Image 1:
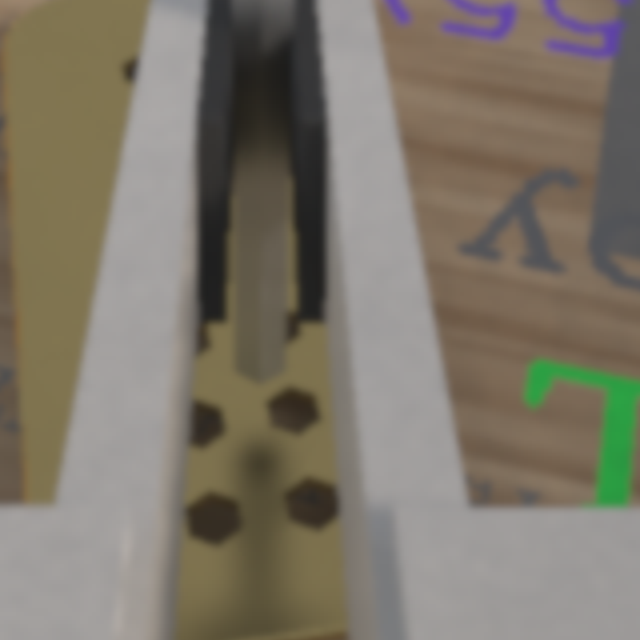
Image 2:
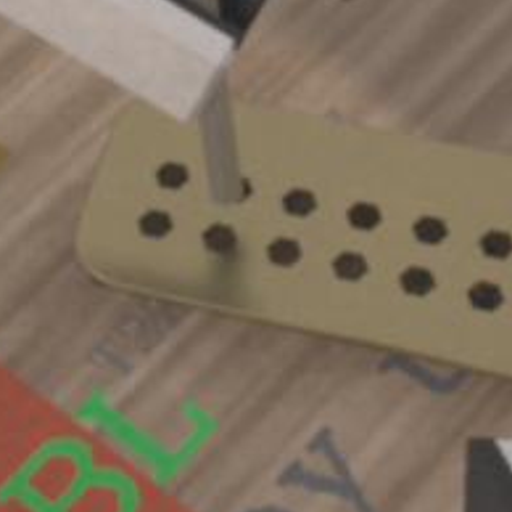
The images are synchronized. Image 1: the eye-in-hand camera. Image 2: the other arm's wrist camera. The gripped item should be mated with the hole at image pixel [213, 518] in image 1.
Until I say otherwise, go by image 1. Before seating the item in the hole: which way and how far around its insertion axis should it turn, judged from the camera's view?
counterclockwise 10°

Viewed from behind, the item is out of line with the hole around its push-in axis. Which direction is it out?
Clockwise

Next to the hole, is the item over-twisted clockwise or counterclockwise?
clockwise

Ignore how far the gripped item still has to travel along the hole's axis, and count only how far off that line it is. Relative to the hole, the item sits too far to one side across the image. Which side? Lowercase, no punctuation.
right

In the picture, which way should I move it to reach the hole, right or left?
left

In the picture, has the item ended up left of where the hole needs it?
No

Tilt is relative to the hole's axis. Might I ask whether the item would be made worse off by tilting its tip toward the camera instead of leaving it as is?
No

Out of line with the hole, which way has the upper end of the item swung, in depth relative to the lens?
Toward the lens

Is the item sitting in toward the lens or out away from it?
out

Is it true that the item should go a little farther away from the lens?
No

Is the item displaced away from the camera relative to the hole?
Yes
